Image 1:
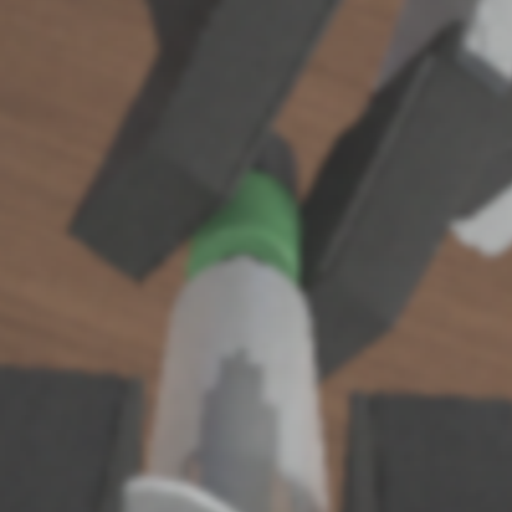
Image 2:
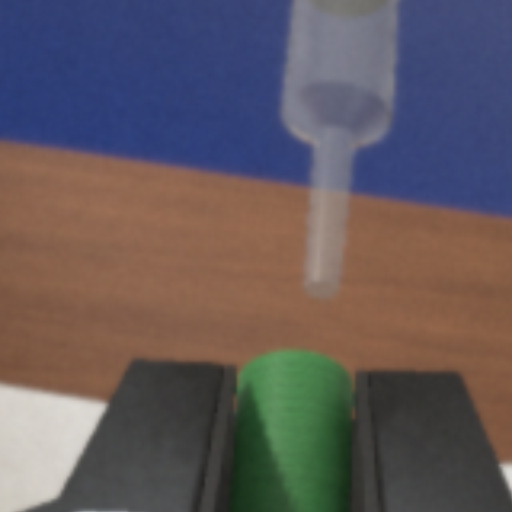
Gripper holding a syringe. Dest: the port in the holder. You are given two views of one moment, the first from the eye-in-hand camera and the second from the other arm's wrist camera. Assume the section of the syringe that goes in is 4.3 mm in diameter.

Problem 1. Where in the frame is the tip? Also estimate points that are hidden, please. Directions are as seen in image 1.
(241, 273)
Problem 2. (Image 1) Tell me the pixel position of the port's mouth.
(241, 281)
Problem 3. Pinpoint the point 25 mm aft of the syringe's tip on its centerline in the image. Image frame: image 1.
(239, 336)
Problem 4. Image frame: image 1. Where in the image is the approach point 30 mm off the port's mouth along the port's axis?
(231, 393)
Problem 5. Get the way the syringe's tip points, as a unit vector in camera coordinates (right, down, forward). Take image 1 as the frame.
[0.05, -0.14, 0.99]
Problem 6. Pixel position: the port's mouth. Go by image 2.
(295, 379)
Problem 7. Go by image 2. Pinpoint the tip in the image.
(321, 290)
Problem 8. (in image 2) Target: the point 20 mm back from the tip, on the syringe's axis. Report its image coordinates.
(335, 130)
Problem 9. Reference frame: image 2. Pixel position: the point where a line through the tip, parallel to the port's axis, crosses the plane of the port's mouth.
(319, 362)
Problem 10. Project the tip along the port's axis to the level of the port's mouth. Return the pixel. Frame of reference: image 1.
(244, 244)
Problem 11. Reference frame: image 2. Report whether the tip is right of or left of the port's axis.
right
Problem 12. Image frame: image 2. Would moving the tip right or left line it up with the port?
left
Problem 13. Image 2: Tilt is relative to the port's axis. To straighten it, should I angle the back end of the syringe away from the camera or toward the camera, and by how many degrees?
Away from the camera, 6 degrees
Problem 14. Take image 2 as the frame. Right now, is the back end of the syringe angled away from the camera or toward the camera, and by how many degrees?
Toward the camera, 6 degrees
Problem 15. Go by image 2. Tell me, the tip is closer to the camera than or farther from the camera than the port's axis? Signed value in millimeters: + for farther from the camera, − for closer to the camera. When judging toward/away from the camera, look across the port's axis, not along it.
-3.2
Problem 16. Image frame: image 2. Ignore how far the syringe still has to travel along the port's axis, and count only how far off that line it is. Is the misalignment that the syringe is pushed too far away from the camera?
No
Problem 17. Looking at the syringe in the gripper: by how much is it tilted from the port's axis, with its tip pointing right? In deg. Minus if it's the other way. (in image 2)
-3
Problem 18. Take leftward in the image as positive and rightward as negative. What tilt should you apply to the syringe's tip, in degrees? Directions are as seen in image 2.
-3°
